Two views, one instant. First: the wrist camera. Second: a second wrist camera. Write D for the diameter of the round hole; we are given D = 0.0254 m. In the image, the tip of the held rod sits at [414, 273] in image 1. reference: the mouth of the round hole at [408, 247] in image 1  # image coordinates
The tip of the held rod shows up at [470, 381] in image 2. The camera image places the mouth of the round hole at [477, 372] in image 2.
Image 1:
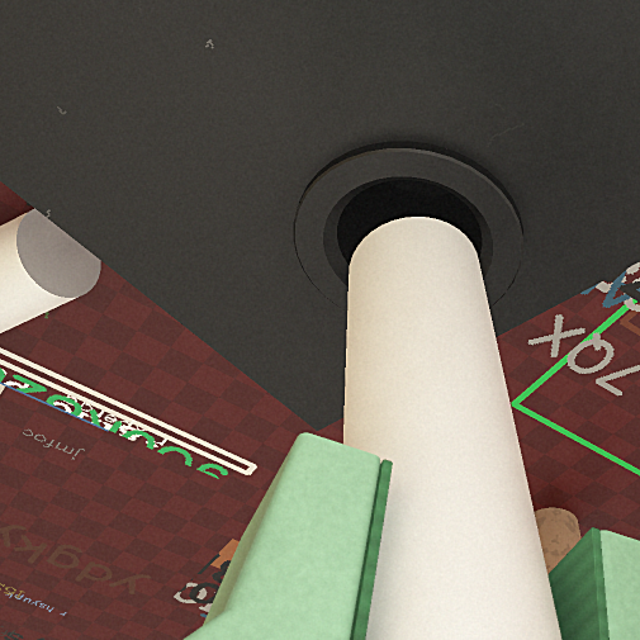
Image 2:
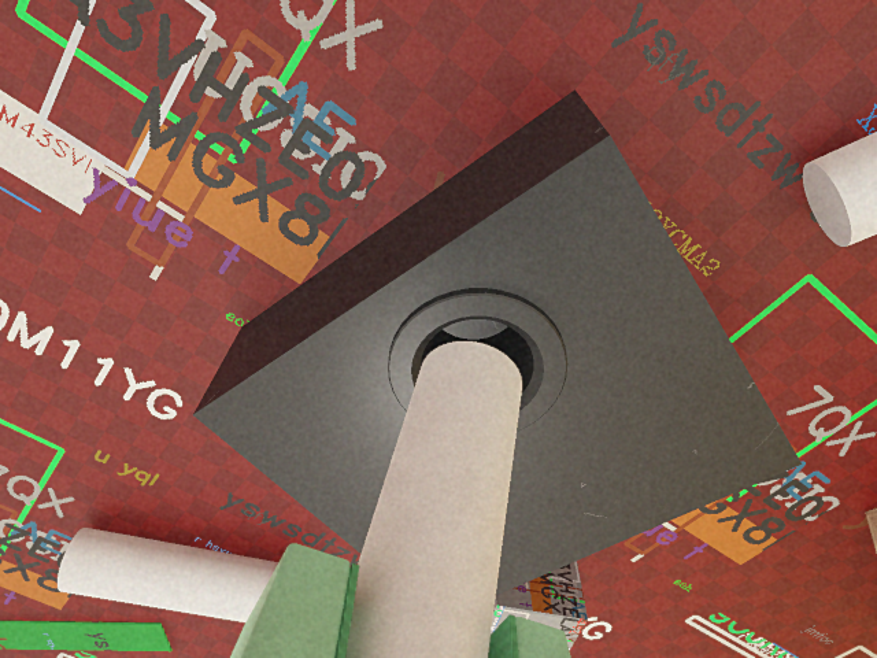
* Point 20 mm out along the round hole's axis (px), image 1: [393, 329]
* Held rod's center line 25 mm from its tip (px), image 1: [424, 371]
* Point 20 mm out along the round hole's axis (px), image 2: [480, 433]
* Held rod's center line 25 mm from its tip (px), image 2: [450, 472]
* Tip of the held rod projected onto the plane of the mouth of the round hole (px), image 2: [470, 367]
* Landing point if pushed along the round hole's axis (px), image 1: [418, 253]
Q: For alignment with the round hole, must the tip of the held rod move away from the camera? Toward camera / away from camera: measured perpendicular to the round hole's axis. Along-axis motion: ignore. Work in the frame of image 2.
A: Yes
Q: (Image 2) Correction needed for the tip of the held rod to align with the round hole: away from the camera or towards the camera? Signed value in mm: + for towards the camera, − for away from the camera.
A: -2
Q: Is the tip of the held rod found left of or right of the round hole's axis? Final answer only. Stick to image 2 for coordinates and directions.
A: Left
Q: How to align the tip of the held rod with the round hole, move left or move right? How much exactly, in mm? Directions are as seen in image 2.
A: 2 mm right
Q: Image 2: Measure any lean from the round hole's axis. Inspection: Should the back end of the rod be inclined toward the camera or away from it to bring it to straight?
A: The back end should be inclined 6° toward the camera.
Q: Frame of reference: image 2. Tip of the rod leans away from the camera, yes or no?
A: No
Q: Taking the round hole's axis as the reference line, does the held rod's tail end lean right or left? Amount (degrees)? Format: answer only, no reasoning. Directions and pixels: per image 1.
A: 8° right
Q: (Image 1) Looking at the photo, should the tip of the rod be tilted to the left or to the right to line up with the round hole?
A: To the right.
